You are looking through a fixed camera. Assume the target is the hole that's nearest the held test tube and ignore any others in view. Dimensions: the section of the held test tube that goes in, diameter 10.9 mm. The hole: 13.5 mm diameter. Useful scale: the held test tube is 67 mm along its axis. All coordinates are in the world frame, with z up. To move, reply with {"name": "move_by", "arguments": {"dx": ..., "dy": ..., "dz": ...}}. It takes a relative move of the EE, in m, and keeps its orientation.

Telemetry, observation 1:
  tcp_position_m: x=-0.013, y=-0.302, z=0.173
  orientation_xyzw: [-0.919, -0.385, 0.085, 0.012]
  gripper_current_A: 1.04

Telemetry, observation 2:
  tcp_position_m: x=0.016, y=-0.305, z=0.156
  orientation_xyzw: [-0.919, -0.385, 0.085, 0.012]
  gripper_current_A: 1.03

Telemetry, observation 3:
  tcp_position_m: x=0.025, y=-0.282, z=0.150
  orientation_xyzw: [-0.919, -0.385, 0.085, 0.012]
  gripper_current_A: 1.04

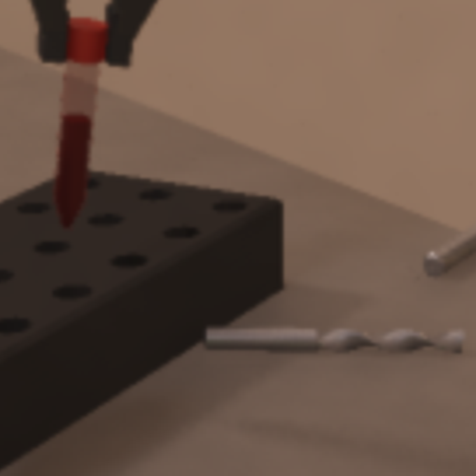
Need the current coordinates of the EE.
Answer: x=0.025, y=-0.282, z=0.150
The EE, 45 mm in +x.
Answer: {"name": "move_by", "arguments": {"dx": 0.045, "dy": 0.000, "dz": 0.000}}
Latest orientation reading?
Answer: [-0.919, -0.385, 0.085, 0.012]
